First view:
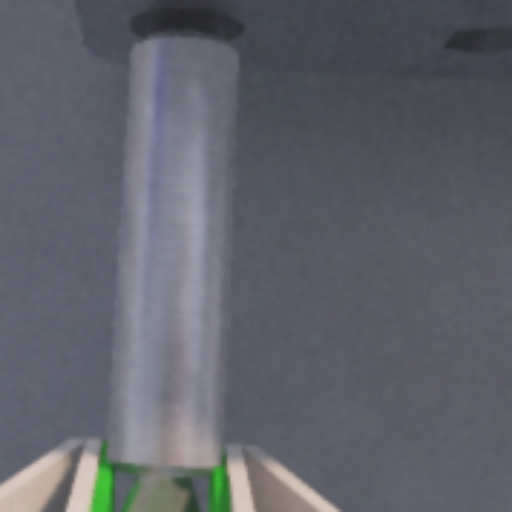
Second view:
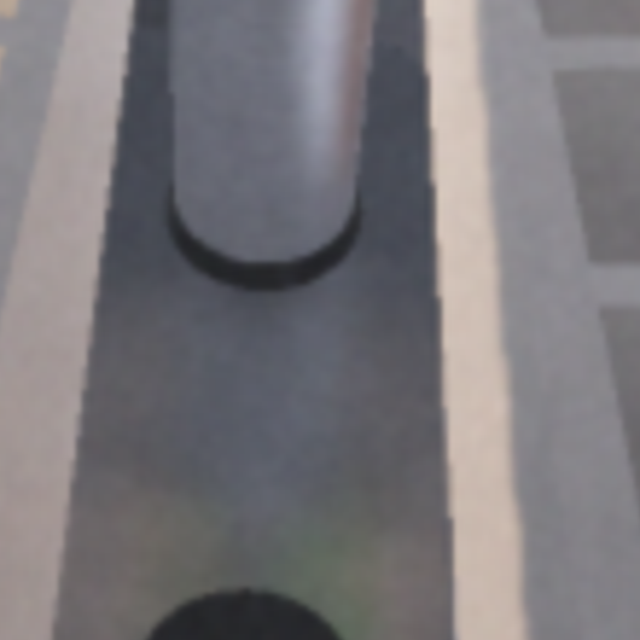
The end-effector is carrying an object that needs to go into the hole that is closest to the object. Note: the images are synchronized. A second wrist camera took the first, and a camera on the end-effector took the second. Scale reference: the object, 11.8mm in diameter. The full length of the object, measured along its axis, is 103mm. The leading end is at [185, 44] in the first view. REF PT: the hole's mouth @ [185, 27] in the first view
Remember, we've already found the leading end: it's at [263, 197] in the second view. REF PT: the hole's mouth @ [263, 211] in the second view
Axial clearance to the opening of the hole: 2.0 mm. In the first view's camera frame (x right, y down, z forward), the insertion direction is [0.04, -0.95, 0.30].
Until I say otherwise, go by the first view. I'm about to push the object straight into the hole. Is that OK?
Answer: Yes. It's lined up and straight, so slide it straight in.
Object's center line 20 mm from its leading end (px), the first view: [176, 222]
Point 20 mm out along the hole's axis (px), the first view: [178, 205]
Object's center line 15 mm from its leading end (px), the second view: [269, 81]
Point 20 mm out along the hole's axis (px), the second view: [269, 48]
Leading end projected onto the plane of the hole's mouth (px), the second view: [263, 212]
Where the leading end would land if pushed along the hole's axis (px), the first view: [186, 27]
